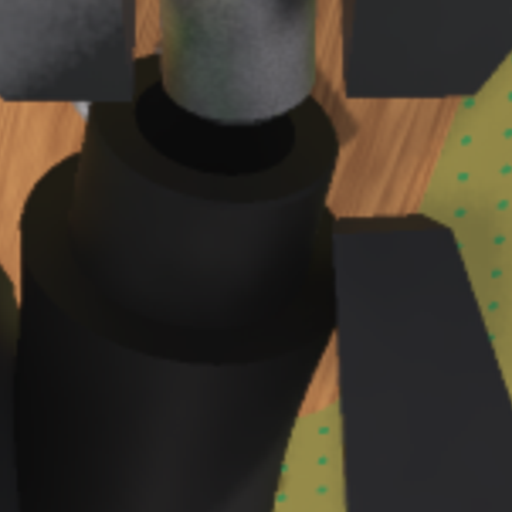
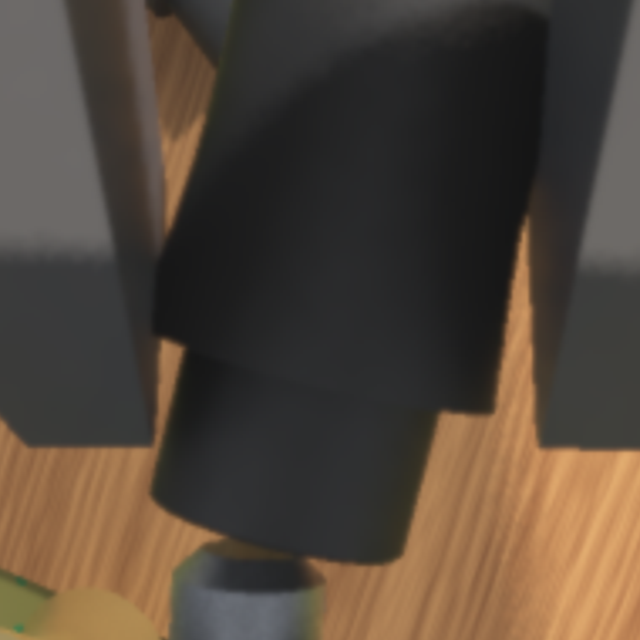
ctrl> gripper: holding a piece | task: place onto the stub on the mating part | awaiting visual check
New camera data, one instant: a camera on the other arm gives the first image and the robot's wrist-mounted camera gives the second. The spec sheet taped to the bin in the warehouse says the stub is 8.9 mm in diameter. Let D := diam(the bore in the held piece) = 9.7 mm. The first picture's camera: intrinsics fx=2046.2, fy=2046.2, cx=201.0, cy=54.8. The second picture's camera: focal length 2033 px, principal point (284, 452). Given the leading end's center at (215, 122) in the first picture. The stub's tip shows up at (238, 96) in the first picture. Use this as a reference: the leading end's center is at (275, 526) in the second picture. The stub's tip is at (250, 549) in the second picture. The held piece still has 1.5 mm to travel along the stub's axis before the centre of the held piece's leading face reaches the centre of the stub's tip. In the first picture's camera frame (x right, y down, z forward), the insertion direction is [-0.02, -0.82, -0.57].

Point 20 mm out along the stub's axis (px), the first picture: (241, 348)
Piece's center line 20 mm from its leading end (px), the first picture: (161, 364)
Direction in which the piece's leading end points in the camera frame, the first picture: [0.17, -0.80, -0.58]
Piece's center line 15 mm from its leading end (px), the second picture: (339, 271)
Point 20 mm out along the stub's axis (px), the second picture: (267, 199)
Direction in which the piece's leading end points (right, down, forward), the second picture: [-0.24, 0.96, 0.15]
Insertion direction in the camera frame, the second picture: [-0.05, 0.99, 0.16]
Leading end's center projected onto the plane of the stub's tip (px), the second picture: (274, 552)
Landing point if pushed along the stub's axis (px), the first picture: (214, 102)
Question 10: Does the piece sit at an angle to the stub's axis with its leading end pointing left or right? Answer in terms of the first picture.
Right
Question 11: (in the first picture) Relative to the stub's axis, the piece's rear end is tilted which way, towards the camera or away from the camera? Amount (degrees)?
1° away
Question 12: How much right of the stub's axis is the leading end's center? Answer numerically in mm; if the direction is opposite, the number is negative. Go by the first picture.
-1.4
